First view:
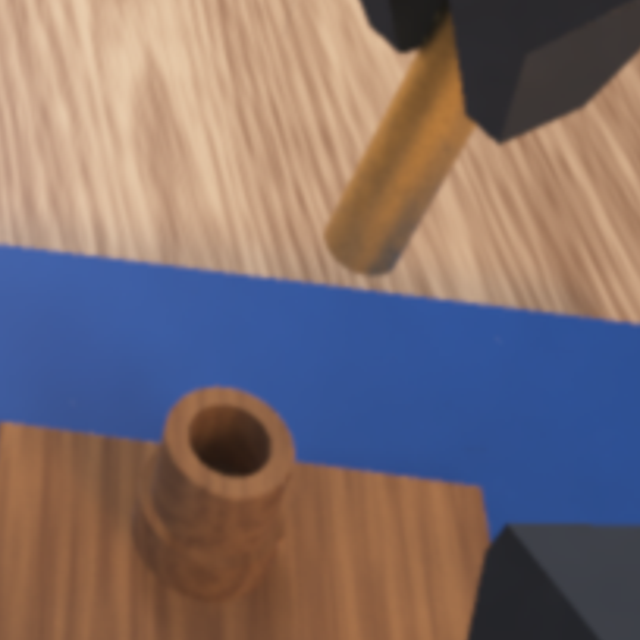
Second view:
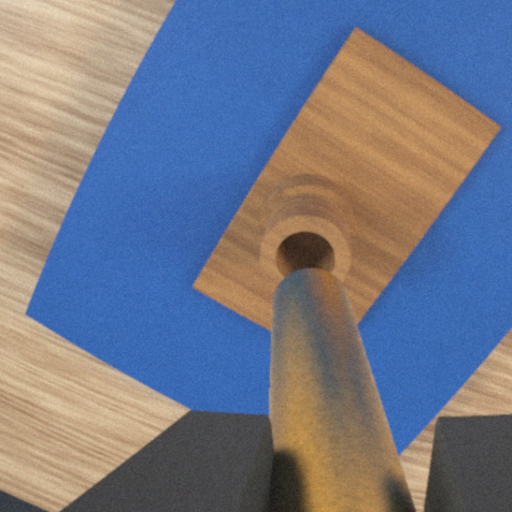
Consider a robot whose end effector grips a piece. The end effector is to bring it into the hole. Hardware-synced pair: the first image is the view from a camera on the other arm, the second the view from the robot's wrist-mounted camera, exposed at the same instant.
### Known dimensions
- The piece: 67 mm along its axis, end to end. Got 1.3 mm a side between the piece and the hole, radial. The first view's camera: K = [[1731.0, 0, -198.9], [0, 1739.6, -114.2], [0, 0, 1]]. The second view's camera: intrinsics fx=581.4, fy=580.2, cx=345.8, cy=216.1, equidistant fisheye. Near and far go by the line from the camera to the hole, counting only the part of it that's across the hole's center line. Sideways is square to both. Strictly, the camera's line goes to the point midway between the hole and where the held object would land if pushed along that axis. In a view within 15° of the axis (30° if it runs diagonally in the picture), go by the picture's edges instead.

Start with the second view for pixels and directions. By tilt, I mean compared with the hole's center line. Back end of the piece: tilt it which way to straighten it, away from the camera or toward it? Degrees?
Away from the camera, 6°

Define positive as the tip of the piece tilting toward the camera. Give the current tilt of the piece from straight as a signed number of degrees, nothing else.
-6

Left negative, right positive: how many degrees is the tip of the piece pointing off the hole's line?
-4°

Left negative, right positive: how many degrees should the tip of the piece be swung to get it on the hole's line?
4°

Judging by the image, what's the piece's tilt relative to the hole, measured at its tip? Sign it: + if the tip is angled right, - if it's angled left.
-4°

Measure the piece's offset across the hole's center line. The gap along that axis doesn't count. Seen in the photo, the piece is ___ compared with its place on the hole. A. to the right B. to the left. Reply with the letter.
A

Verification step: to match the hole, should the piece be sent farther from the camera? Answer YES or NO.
YES

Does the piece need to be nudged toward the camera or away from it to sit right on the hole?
Away from it
